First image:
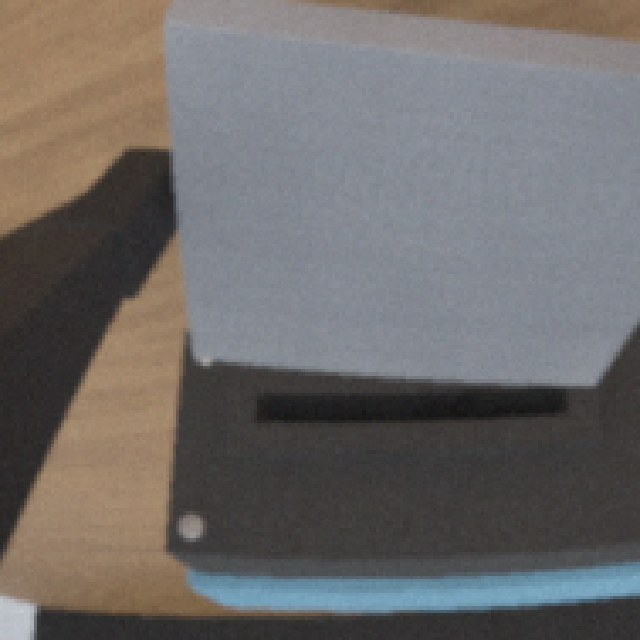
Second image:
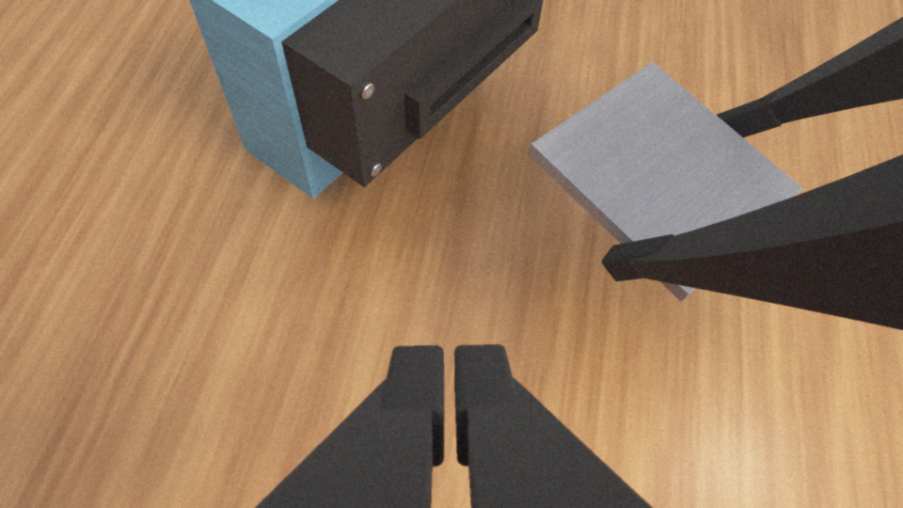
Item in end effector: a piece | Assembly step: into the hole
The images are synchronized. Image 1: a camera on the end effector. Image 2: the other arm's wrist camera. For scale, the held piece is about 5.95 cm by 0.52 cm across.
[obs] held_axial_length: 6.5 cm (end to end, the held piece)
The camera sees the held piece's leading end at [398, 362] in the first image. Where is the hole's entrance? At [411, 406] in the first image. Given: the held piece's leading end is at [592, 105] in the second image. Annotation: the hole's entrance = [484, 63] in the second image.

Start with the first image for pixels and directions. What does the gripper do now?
Swing the piece's back end 11° left and 4° closer to the camera, pivoting on its leading end. Move the piece 1.3 mm right and 8.0 mm farther from the camera. Then guide it straight in.
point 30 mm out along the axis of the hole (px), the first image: [404, 347]
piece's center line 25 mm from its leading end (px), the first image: [423, 272]
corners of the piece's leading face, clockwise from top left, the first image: [198, 327], [590, 356], [594, 386], [193, 358]
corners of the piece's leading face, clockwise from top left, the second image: [530, 143], [652, 61], [646, 72], [527, 153]
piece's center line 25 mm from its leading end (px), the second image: [648, 155]
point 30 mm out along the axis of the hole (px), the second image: [553, 103]
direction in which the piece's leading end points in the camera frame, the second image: [-0.65, -0.70, 0.28]
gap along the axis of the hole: 43.5 mm
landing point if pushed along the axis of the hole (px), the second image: [486, 45]
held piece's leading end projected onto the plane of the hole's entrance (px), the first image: [410, 445]
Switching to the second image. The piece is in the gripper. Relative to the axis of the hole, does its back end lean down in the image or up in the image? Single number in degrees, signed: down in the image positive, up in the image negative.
11
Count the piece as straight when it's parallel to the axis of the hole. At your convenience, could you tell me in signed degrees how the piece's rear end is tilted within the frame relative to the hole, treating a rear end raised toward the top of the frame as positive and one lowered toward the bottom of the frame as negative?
-11°
